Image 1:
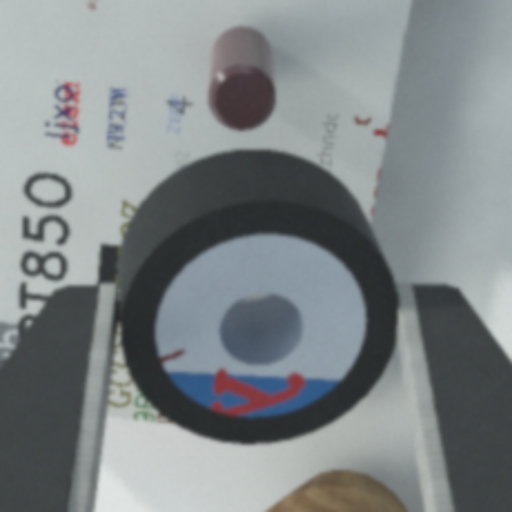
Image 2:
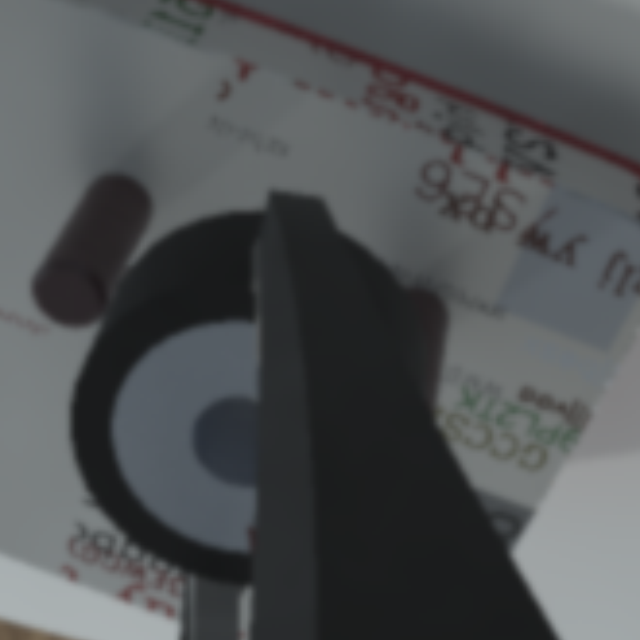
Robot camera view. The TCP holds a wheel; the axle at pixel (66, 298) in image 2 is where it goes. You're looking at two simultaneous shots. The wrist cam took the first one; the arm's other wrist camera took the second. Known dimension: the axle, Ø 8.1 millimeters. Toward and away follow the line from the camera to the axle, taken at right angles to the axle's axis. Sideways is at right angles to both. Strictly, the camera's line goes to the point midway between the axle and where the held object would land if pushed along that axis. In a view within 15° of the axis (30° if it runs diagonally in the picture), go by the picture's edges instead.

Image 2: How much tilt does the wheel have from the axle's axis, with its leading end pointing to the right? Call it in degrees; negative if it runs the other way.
-2

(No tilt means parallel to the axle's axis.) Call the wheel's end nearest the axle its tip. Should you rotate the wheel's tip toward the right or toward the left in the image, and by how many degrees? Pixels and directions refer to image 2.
Toward the right, 2°

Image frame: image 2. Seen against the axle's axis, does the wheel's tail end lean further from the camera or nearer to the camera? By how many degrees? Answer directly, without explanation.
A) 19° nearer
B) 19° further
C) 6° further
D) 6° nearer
D

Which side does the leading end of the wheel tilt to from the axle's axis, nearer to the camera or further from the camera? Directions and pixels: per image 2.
further

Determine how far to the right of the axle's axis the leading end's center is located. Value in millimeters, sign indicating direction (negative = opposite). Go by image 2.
20

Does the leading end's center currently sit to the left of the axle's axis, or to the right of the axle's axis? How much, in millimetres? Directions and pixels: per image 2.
20 mm right
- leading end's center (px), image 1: [246, 266]
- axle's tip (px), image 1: [242, 99]
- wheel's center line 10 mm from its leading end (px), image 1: [256, 305]
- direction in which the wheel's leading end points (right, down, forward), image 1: [-0.11, -0.49, 0.86]
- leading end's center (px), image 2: [263, 358]
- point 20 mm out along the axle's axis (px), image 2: [3, 415]
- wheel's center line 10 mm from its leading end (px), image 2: [251, 410]
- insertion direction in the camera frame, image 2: [0.20, -0.58, 0.79]
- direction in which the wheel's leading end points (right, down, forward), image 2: [0.13, -0.51, 0.85]
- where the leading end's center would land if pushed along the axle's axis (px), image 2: [267, 347]
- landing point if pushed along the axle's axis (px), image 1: [246, 259]
